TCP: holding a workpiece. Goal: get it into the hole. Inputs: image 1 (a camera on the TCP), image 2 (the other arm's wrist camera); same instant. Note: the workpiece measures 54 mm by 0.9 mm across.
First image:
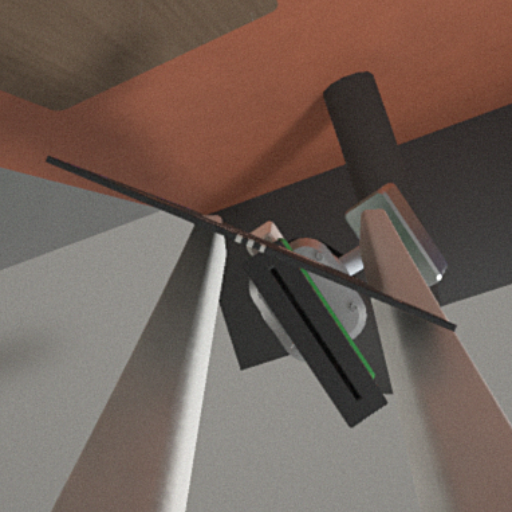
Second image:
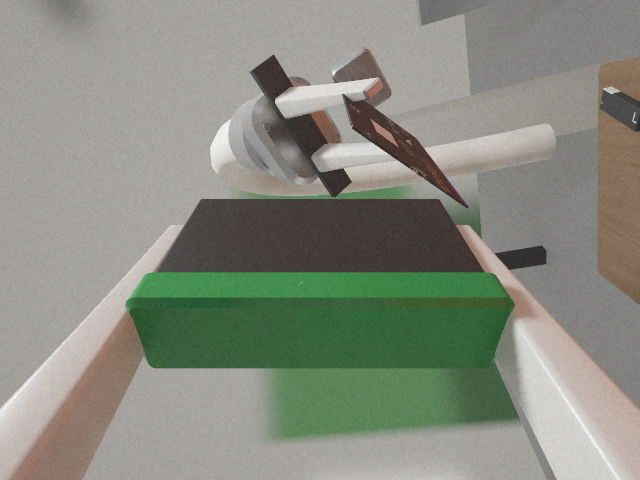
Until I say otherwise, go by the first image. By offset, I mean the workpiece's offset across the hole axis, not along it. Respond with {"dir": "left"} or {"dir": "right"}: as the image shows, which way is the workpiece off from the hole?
{"dir": "left"}

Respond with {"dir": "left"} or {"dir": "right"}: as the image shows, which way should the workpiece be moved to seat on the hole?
{"dir": "right"}
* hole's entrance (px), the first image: (314, 333)
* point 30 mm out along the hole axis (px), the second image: (319, 183)
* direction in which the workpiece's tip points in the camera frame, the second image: [0.01, 0.53, -0.85]

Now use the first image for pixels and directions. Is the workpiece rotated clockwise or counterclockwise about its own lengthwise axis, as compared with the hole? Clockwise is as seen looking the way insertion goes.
counterclockwise
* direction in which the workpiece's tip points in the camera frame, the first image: [0.00, 0.01, 1.00]
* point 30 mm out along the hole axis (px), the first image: (319, 351)

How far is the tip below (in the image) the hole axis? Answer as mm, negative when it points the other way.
-31

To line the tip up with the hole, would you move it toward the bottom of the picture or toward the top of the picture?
down

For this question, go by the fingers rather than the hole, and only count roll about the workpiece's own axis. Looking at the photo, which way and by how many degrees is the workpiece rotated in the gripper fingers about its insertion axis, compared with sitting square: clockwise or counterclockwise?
clockwise, 25°

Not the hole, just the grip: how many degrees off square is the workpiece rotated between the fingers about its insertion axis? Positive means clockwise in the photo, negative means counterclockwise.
25°
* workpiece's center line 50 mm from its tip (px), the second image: (390, 130)
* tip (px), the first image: (273, 245)

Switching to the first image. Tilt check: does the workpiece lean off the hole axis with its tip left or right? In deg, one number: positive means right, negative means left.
0
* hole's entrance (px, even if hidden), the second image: (319, 223)
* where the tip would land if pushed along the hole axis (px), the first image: (276, 245)
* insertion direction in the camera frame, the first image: [0.00, 0.01, 1.00]
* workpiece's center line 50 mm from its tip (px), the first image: (265, 244)
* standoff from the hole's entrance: 28 mm
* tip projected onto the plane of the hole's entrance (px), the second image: (434, 205)
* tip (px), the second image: (413, 170)
